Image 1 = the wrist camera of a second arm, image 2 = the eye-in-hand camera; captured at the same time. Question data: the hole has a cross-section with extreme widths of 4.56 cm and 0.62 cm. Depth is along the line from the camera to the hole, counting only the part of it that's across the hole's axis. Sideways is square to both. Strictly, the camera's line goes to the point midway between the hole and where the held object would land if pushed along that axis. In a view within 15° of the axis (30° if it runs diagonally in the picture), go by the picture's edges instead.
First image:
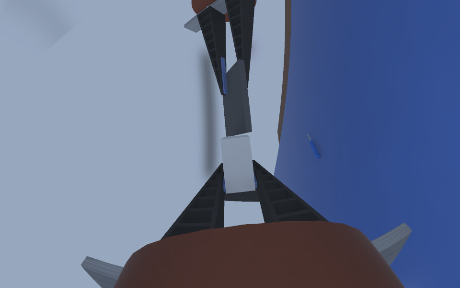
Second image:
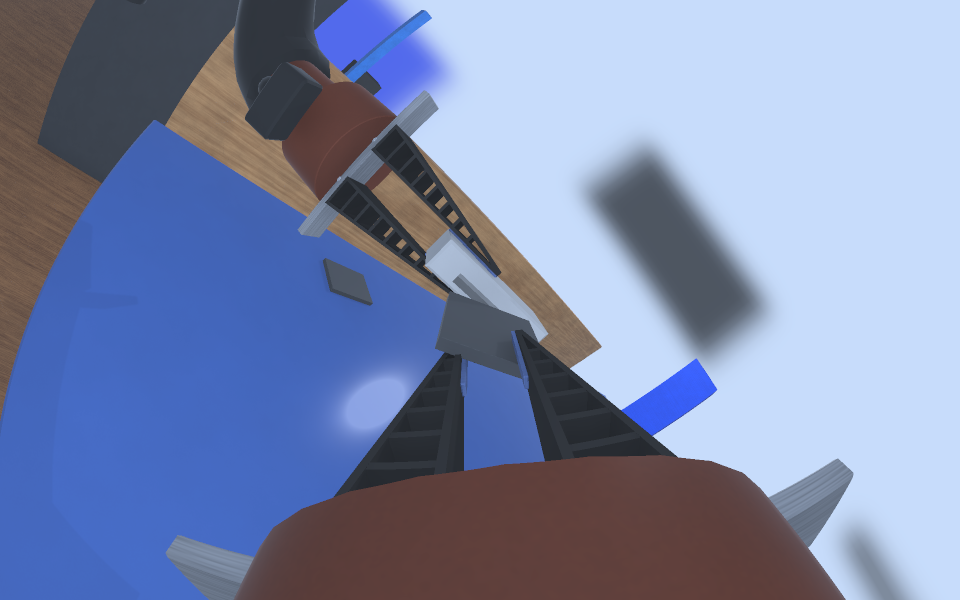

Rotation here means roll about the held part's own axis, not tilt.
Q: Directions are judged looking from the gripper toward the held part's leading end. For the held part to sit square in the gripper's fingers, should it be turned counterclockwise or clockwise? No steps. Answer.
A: Counterclockwise
